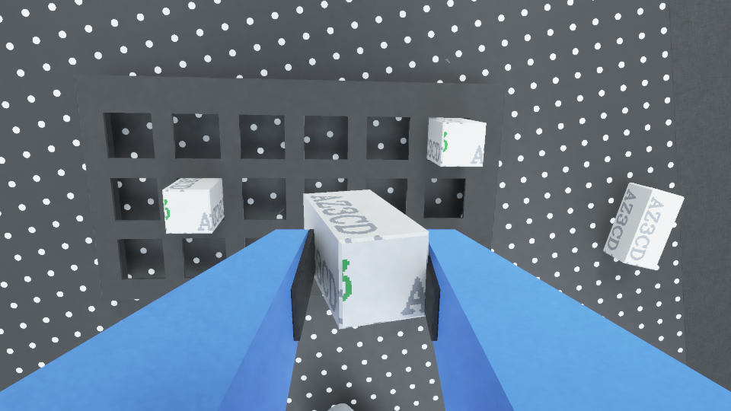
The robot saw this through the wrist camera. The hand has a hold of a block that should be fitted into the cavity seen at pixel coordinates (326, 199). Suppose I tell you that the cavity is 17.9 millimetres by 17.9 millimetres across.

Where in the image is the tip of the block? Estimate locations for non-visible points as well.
[337, 223]
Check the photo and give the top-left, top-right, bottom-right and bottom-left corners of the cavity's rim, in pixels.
[304, 178], [347, 178], [347, 219], [305, 219]
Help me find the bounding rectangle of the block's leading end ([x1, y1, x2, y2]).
[305, 191, 367, 256]
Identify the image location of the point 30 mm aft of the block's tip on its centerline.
[374, 267]
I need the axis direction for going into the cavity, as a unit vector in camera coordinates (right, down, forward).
[-0.10, -0.24, 0.97]
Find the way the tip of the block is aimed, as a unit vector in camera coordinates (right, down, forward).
[-0.29, -0.24, 0.93]
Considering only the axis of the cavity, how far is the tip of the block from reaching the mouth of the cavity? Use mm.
Can't tell exactly from nearly end-on: roughly 72 to 92 mm. A side view would settle it.
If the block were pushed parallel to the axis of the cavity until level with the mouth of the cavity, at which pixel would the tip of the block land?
[329, 170]
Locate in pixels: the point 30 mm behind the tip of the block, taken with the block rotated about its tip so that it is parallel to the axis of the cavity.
[343, 268]
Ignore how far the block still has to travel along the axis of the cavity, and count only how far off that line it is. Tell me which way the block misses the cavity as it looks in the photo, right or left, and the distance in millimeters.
Right, 1.5 millimeters
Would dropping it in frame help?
Yes
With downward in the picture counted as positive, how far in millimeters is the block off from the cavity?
-12.4 mm
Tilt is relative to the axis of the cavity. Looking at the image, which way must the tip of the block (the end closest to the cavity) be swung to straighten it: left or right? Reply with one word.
right
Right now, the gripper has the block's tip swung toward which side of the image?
Left
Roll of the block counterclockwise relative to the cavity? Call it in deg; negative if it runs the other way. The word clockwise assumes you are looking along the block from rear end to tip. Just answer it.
1
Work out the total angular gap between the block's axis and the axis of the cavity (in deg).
11°
